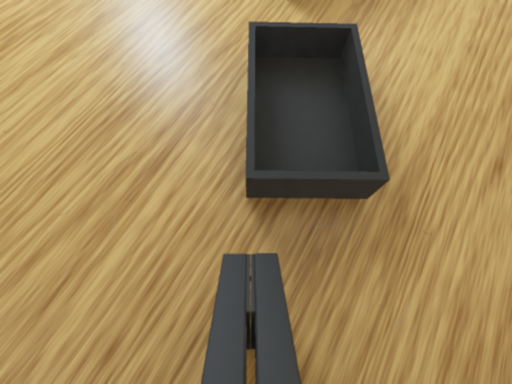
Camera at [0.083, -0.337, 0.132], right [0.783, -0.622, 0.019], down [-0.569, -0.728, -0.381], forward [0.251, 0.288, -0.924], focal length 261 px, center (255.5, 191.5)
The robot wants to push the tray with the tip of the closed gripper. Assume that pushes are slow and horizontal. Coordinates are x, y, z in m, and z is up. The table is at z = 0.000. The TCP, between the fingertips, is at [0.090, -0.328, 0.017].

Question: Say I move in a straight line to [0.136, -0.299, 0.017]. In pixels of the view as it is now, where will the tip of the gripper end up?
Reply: [286, 163]

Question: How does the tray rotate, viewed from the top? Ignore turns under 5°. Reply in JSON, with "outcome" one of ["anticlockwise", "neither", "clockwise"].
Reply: {"outcome": "neither"}

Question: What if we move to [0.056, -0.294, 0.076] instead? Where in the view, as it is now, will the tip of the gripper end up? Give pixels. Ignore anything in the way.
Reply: [33, 216]
